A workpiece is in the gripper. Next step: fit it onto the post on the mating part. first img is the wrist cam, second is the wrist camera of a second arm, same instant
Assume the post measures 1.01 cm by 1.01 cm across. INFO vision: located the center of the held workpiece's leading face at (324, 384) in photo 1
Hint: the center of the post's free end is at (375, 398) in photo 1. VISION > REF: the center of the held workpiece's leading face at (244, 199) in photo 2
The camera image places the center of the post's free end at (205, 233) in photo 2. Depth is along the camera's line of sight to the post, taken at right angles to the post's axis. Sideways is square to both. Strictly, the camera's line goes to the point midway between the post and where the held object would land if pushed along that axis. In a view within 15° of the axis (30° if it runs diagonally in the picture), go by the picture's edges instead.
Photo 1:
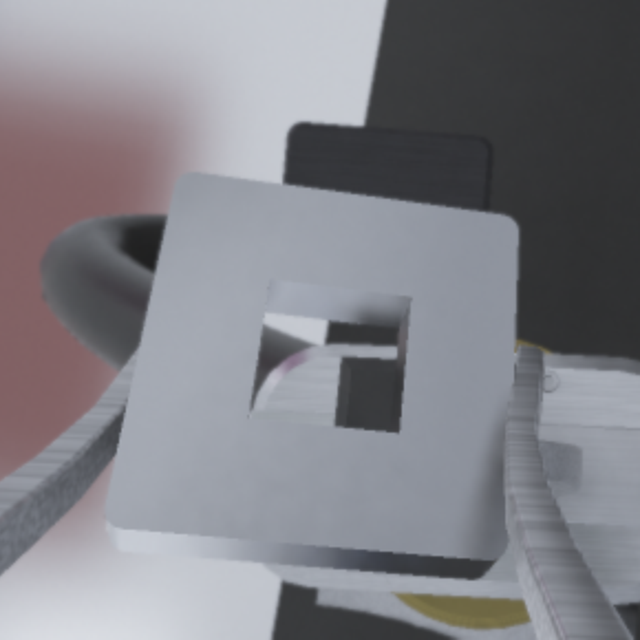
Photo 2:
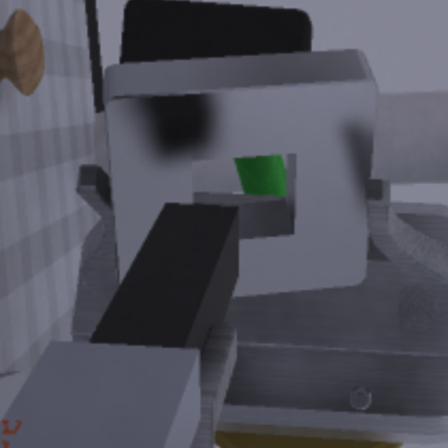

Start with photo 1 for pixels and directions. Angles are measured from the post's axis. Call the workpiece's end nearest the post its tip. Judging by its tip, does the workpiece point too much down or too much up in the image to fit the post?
down

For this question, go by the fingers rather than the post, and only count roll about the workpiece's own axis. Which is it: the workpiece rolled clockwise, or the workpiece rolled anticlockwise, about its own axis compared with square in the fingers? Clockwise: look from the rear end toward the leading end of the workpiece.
anticlockwise

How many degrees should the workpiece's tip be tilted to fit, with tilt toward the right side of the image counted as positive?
16°
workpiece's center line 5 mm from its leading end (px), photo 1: (329, 368)
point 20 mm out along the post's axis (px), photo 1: (345, 379)
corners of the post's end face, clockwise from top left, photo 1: (351, 369), (404, 372), (400, 428), (346, 425)
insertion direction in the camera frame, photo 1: [0.04, 0.32, 0.95]
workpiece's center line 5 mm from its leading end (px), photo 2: (240, 179)
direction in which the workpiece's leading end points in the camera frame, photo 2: [0.18, 0.53, -0.83]
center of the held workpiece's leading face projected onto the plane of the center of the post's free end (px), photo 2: (231, 234)
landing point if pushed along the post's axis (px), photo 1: (345, 396)
